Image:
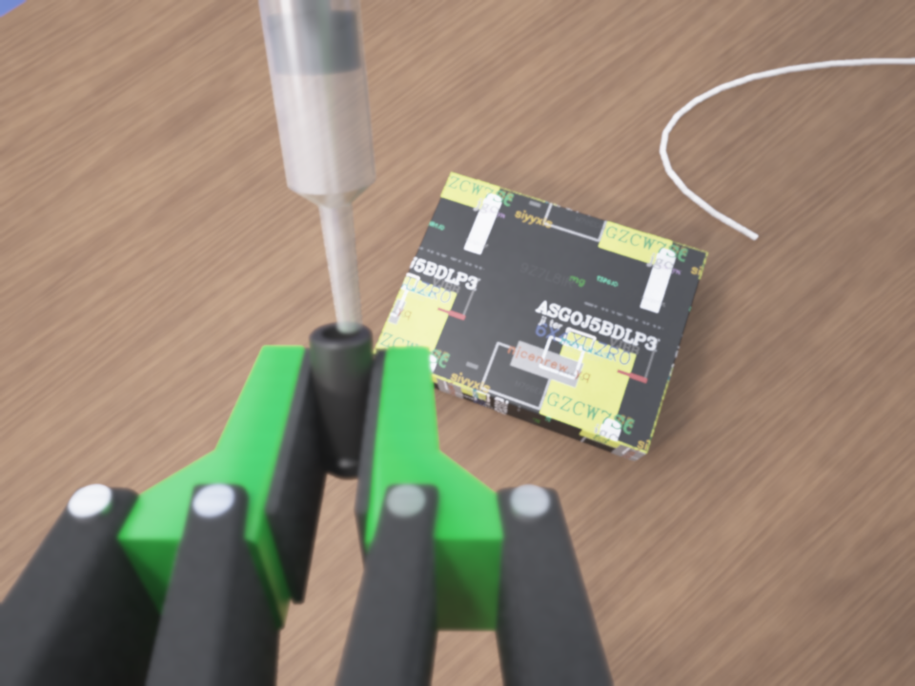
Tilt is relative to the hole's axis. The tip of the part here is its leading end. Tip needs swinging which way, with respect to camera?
Toward the camera.

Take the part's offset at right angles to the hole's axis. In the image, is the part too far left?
No

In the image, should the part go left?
Yes

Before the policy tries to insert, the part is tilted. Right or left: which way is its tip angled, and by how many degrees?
Right, 3 degrees

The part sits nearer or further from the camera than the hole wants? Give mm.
Nearer, 3.7 mm.

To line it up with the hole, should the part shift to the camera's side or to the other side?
the other side

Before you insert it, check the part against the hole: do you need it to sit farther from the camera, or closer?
Farther
